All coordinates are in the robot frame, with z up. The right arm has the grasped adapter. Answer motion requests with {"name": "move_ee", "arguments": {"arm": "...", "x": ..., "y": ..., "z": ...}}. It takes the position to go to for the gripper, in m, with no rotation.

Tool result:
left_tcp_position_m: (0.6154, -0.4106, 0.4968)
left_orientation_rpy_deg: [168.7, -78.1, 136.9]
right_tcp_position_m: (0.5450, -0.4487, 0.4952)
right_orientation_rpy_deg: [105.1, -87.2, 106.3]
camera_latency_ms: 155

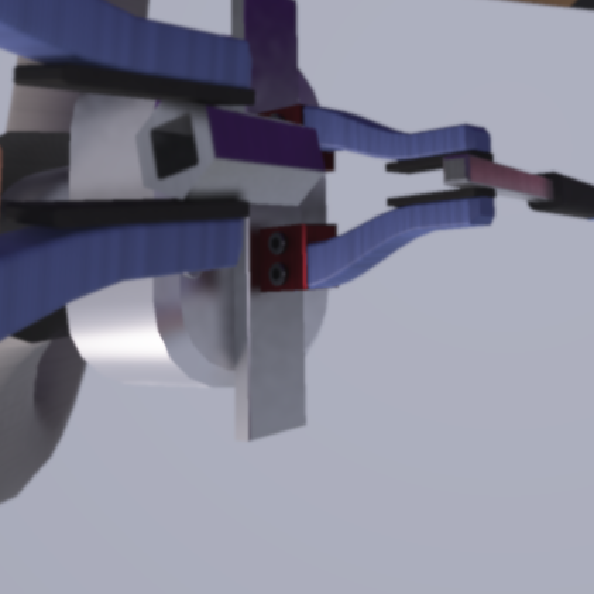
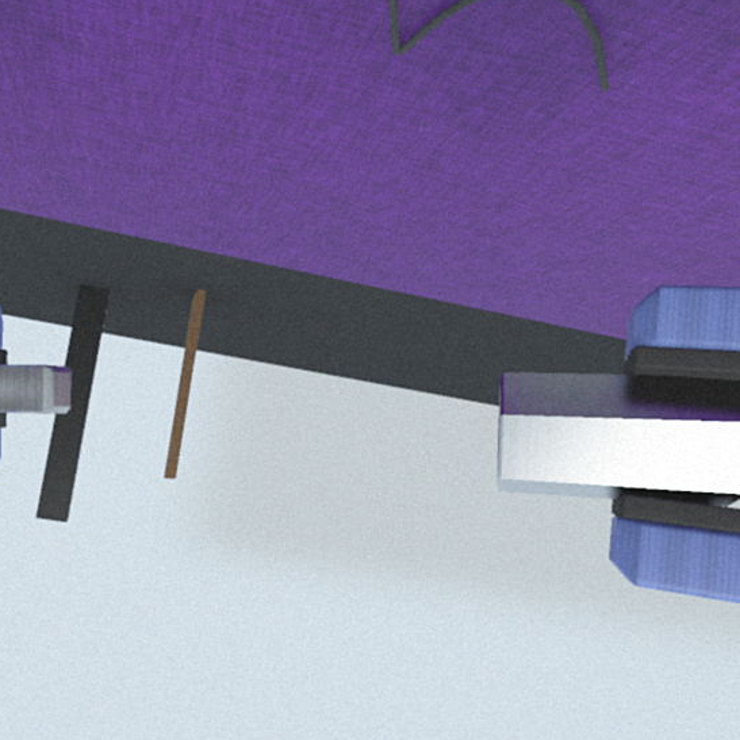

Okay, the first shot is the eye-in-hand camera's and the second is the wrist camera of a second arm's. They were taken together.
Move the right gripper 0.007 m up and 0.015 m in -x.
{"name": "move_ee", "arguments": {"arm": "right", "x": 0.5300, "y": -0.4487, "z": 0.5022}}
